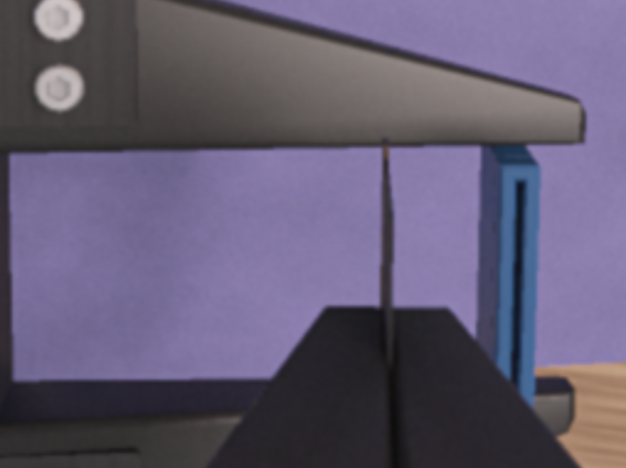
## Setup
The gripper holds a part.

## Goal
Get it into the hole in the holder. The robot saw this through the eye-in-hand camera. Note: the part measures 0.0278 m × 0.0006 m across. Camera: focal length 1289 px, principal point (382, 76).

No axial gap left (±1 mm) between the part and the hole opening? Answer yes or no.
no
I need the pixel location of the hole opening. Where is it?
(516, 301)
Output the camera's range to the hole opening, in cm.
15.2 cm
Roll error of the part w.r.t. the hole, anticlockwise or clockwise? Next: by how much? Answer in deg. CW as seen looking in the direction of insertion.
0°
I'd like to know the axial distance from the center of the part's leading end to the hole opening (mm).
10.5
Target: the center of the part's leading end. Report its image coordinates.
(382, 265)
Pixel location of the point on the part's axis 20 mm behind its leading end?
(386, 329)
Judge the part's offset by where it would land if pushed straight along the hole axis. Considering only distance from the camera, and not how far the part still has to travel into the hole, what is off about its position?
It is too close to the camera
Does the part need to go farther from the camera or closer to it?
Farther from the camera, by 10.8 mm.
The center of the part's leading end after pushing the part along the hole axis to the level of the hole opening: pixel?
(381, 240)
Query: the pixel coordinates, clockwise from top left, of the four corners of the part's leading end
(381, 143), (387, 143), (383, 384), (378, 384)
